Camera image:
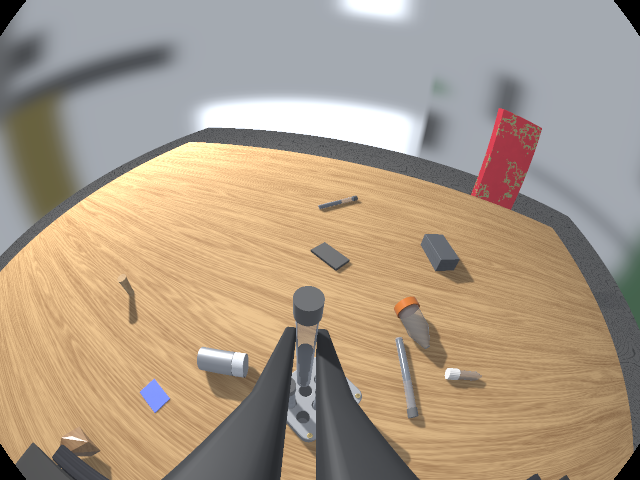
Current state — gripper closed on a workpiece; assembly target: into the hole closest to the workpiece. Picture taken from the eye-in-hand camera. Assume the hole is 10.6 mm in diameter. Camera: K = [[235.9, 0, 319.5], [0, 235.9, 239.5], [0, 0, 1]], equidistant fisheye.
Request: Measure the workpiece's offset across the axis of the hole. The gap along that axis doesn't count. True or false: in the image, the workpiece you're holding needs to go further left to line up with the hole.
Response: False
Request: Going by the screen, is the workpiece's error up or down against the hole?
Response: The error is down on the screen.
